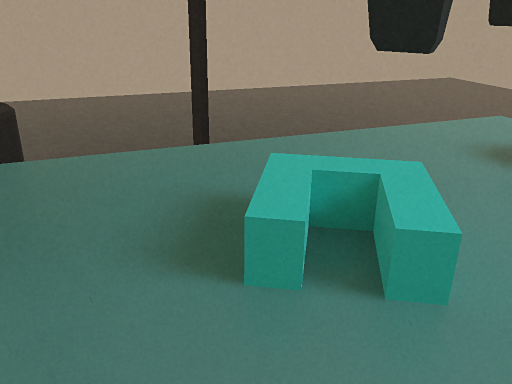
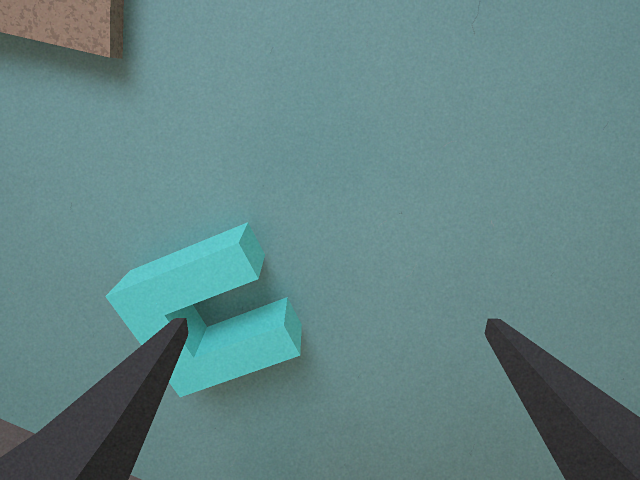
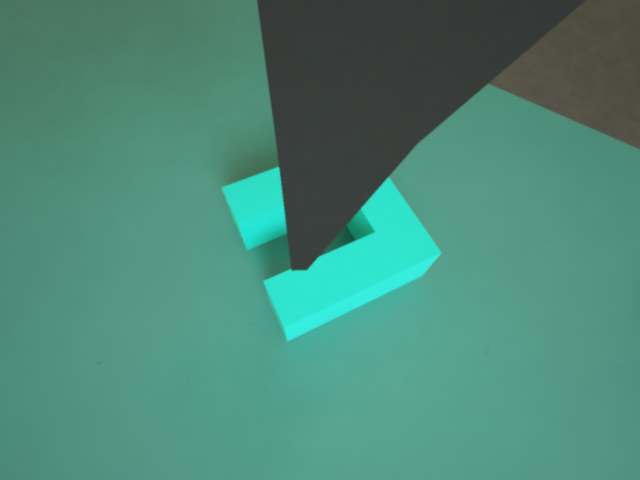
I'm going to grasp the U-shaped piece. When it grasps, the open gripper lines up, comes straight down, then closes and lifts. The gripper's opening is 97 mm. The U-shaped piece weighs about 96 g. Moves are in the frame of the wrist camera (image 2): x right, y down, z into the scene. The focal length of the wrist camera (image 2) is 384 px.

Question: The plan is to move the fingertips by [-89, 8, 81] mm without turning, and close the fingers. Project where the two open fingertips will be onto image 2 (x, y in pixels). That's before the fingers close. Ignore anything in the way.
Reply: [72, 305] and [254, 306]

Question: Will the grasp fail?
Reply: No.
